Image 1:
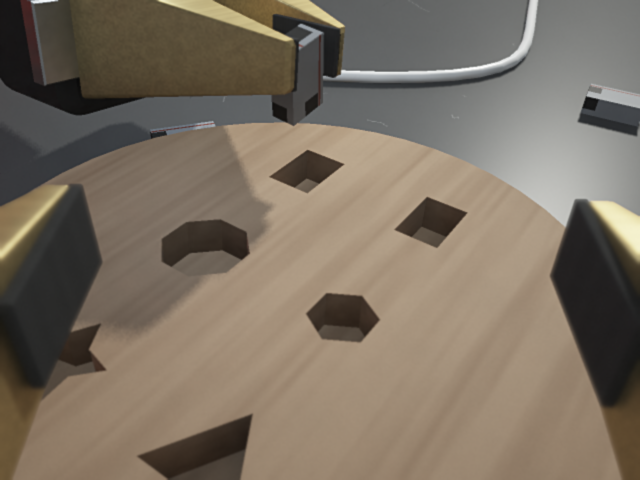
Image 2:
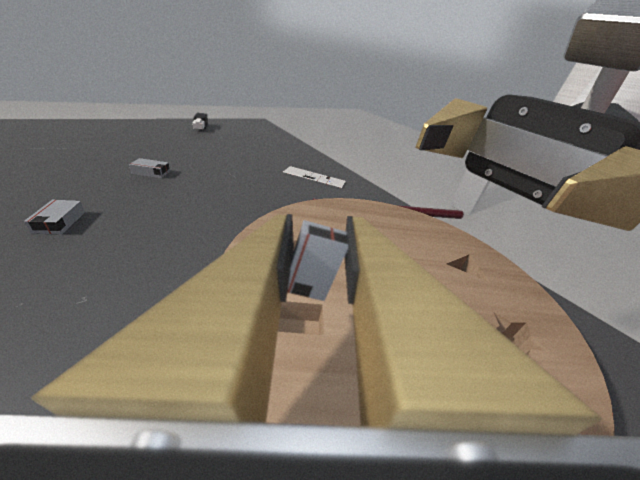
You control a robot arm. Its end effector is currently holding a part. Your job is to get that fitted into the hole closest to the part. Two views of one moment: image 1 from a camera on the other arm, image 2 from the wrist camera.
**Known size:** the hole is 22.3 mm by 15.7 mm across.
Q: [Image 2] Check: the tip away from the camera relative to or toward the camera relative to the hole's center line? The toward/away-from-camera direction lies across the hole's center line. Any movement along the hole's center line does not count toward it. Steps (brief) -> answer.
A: Image 2: tip at [304, 288], hole at [297, 316]
Image 1: tip at [298, 109], hole at [307, 170]
Let g be the gap along the axis, d the offset away from image 2's camera, and s the offset to the right in image 2
s ≈ 1.0 mm
In image 2 it looks 10.1 mm out along the axis: 0.61 g + 0.79 d - 0.01 s = 10.1
In image 1 it looks 19.0 mm out along the axis: 0.84 g - 0.34 d - 0.41 s = 19.0
Solving: g = 21.6 mm, d = -3.8 mm
Answer: toward
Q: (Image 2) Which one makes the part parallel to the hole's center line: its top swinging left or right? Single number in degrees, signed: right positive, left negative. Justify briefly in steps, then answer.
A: Tip at [304, 288]
20 mm back along its center line: [321, 244]
If it were straight, that would be at [311, 245]
The difference has a component of 9.2 px right
At about 3.08 px/mm, that's 9.2 / 3.08 = 3.0 mm
Its top leans asin(3.0 / 20) = 9° that way, so its tip points left
Answer: -9
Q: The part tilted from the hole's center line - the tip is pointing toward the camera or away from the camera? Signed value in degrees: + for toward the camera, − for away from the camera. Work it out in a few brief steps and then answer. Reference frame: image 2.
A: If it were straight, the part would be seen about 44° from end-on
It's seen about 49° from end-on
Its top leans 49 - 44 = 5° away from the camera, so its tip points toward the camera
Answer: 5
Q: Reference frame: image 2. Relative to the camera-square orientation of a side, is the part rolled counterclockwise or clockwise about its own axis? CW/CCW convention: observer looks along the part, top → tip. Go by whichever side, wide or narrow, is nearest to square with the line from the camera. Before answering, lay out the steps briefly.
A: Across its tip, its midline runs from [284, 283] to [324, 293]
Square to the camera, that would run from [285, 281] to [323, 296]
So it's rolled about 12° counterclockwise
Answer: counterclockwise
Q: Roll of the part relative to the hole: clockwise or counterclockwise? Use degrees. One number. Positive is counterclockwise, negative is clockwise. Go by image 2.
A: -2
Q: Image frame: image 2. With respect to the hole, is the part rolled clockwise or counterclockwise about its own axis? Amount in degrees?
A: 2° clockwise
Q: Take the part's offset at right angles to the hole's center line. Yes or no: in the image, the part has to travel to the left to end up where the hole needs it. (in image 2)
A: Yes
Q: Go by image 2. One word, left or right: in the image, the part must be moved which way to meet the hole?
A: left
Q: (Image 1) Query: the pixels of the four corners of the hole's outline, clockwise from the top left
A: [268, 176], [307, 149], [344, 164], [307, 193]
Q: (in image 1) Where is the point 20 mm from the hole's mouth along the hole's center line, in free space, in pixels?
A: [309, 116]
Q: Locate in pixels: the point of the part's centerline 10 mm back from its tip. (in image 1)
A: [297, 83]
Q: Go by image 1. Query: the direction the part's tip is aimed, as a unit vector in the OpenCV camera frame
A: [-0.01, 0.66, 0.75]
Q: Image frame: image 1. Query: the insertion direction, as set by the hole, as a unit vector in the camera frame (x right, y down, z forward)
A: [-0.04, 0.78, 0.63]
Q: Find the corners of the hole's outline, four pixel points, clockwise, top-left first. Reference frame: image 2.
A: [272, 300], [322, 304], [323, 335], [268, 331]
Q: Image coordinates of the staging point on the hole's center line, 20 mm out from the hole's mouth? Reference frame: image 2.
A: [302, 283]
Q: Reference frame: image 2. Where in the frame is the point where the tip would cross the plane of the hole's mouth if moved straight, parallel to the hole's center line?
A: [298, 325]
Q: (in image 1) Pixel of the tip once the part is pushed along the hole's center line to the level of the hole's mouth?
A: [296, 167]
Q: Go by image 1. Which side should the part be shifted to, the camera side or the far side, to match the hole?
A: The camera side, 1.8 mm.
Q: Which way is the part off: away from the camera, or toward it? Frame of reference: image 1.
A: away
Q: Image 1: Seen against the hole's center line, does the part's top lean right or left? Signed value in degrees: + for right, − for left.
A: -2
